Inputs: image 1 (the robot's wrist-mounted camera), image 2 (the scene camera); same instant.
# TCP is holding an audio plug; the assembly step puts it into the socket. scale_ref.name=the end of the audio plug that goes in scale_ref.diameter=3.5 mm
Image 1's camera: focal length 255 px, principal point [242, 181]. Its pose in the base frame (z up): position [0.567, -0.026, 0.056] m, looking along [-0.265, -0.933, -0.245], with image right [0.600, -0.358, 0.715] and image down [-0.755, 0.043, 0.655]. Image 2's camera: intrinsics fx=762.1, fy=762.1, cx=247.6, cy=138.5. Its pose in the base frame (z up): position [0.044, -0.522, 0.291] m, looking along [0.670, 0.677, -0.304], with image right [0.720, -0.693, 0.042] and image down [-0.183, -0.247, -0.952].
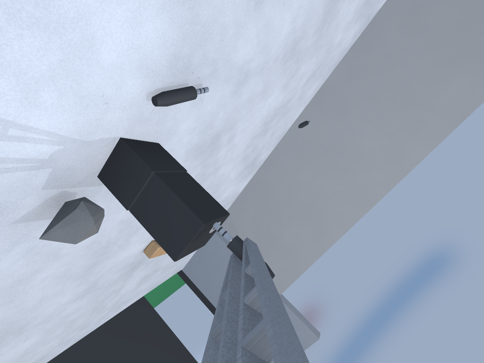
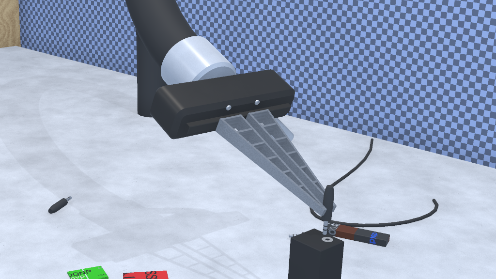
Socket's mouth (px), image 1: [215, 227]
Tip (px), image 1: [214, 223]
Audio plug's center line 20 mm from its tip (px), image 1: [239, 248]
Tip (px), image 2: [324, 234]
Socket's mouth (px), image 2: [327, 239]
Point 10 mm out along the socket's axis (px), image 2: [328, 228]
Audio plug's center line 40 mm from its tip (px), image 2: [329, 190]
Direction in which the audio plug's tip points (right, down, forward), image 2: [-0.07, 0.94, 0.33]
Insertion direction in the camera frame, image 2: [-0.04, 0.95, 0.30]
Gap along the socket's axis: 0.2 mm
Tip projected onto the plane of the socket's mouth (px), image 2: [324, 234]
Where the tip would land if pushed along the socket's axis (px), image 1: [214, 223]

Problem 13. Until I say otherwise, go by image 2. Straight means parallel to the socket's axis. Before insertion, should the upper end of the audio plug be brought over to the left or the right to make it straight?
left

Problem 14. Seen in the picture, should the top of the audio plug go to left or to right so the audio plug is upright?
left

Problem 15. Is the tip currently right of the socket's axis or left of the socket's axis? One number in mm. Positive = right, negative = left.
-2.8

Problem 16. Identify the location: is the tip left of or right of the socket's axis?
Left

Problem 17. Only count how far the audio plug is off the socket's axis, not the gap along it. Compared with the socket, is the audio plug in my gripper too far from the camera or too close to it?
It's too far from the camera.

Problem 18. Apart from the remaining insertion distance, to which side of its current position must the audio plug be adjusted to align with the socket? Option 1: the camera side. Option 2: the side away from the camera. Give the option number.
1
